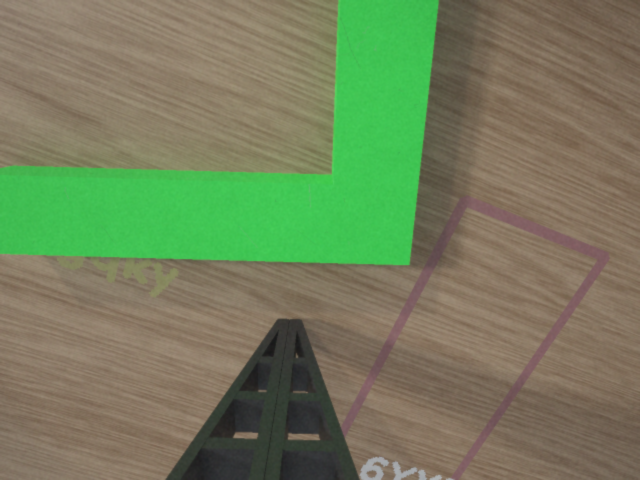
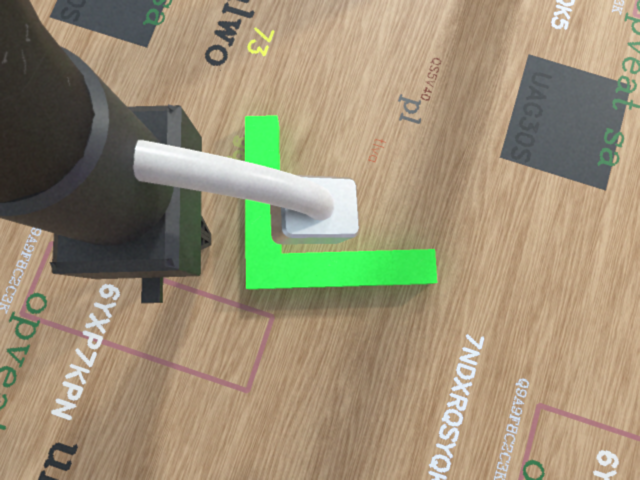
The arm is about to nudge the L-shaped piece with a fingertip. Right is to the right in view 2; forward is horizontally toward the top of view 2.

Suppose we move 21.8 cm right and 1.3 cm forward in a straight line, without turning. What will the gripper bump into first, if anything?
The L-shaped piece
